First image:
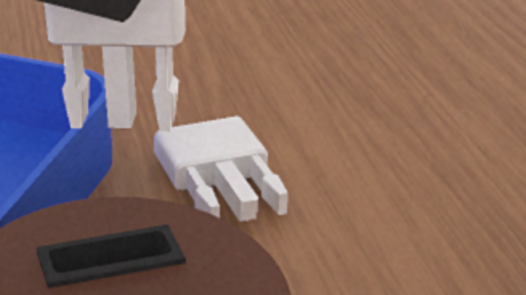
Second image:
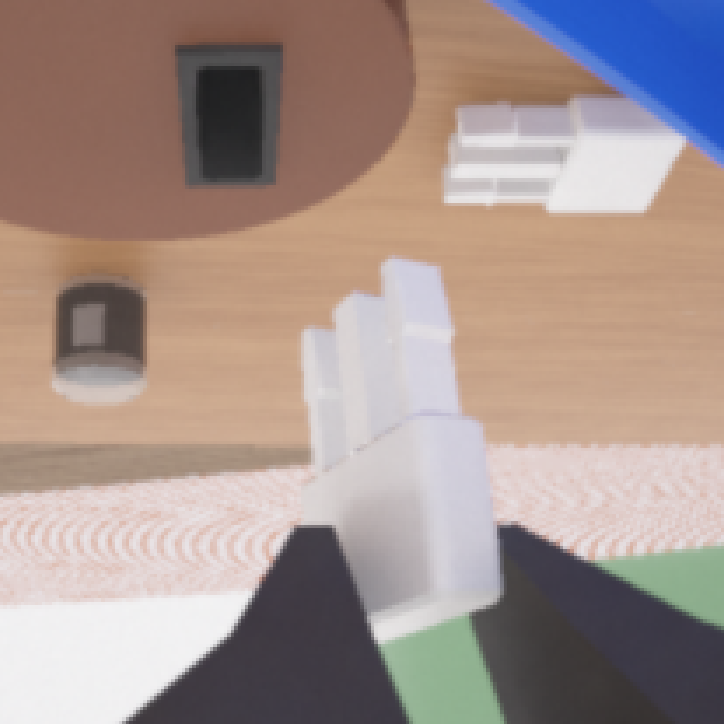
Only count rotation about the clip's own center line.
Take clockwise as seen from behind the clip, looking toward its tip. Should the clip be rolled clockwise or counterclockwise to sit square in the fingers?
Counterclockwise

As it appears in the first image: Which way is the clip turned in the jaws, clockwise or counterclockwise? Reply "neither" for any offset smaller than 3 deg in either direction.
Clockwise

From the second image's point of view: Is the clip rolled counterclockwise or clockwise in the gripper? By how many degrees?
Clockwise, 26 deg

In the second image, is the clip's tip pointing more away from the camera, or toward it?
Away
